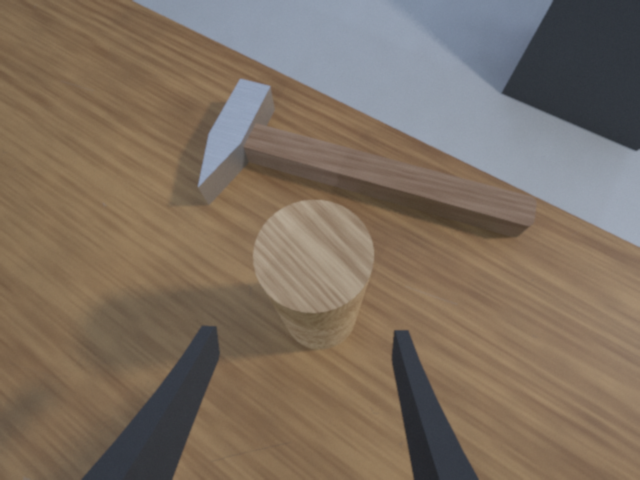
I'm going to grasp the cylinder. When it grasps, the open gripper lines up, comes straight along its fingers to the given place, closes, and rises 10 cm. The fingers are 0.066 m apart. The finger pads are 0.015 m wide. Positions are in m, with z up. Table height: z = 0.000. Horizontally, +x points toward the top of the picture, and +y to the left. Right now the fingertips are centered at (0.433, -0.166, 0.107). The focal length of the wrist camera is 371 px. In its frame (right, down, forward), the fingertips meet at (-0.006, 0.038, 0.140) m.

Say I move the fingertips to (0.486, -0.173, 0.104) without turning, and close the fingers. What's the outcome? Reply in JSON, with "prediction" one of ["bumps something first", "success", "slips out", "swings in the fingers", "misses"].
{"prediction": "success"}
